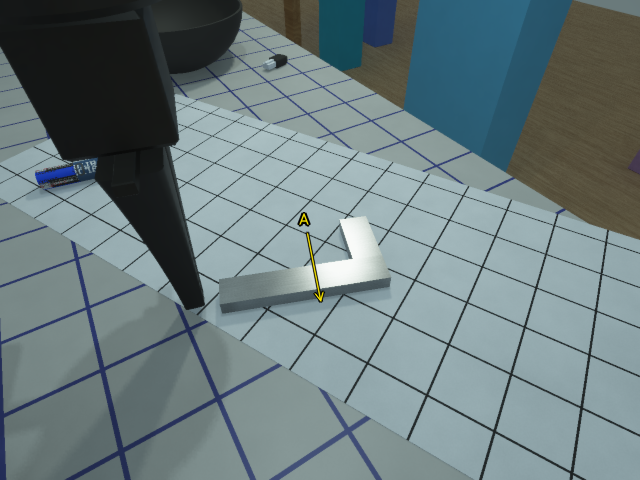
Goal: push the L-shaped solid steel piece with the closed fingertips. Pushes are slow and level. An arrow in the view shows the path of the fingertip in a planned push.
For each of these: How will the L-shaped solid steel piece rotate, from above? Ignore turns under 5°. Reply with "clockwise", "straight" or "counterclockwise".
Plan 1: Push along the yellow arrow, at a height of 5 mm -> counterclockwise
